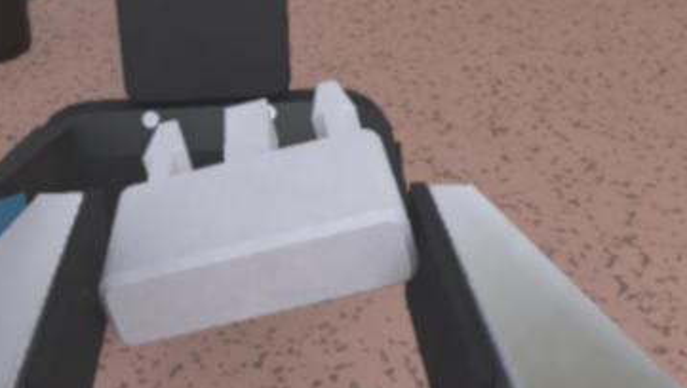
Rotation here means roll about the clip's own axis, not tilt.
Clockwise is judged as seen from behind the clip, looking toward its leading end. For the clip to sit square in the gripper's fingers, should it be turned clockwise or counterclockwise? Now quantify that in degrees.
clockwise, 14 deg
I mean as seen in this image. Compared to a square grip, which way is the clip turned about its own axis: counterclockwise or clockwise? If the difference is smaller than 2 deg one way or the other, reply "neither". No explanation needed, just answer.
counterclockwise
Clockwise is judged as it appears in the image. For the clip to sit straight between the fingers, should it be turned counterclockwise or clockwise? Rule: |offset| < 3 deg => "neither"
clockwise
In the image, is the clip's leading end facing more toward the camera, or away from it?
away
